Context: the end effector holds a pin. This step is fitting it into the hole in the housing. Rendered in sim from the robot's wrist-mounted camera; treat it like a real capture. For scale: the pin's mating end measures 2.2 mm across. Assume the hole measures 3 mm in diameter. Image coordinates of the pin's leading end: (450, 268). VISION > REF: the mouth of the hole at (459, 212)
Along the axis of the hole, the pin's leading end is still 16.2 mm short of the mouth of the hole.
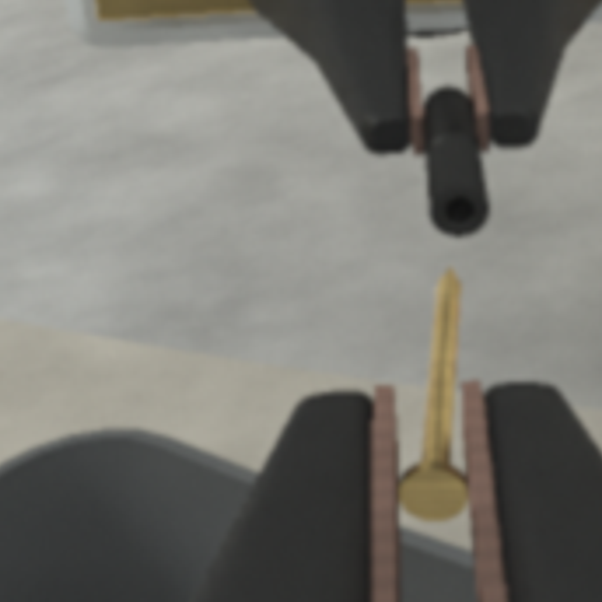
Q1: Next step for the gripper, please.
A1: Swing the pin's rear end 5° to the right, pivoting on its leading end. Move the pin 1.4 mm to the right and 2.9 mm away from the viewer. Then push it straight in.
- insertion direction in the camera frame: [-0.04, -0.41, 0.91]
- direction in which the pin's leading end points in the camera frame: [0.04, -0.42, 0.91]
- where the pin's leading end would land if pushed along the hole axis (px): (443, 188)
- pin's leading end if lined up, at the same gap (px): (469, 293)
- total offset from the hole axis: 3.2 mm
